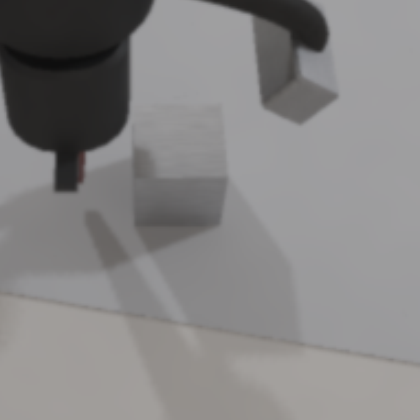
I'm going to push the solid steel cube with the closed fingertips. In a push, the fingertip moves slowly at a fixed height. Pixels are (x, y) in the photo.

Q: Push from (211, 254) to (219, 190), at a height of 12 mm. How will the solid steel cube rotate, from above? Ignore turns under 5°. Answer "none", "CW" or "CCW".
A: CCW
